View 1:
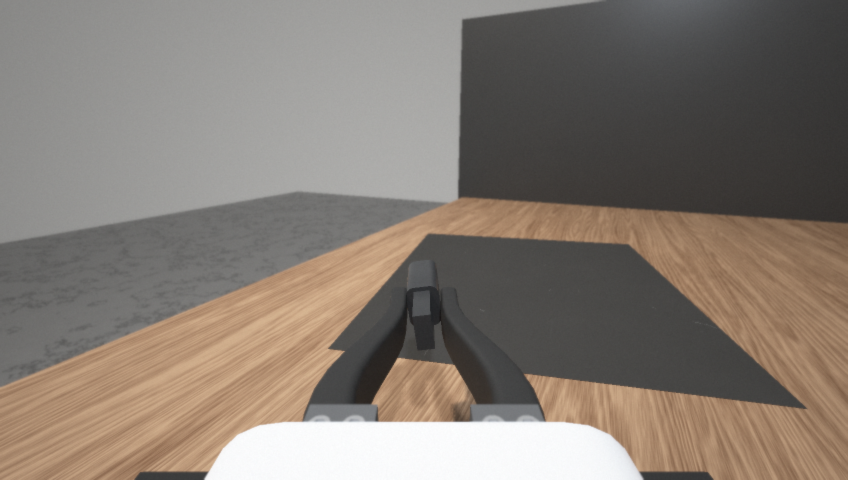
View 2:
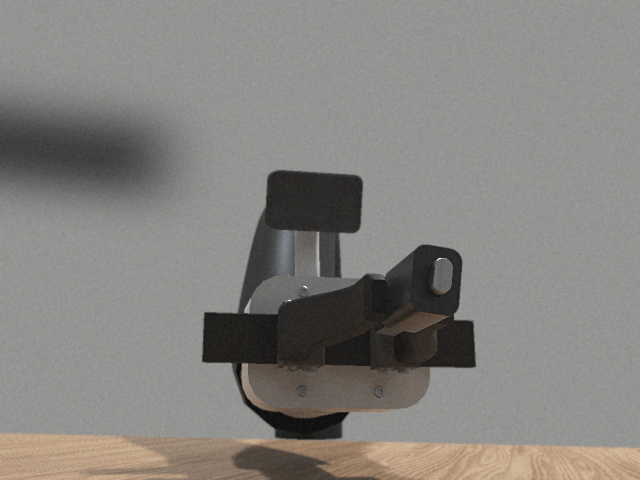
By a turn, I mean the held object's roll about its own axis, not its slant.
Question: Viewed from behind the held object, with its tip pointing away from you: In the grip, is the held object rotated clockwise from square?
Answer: no

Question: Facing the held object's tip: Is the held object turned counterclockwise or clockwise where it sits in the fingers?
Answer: clockwise

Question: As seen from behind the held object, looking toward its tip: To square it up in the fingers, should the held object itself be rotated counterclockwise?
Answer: no

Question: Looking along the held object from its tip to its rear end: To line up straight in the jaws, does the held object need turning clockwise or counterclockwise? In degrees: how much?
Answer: counterclockwise, 7°
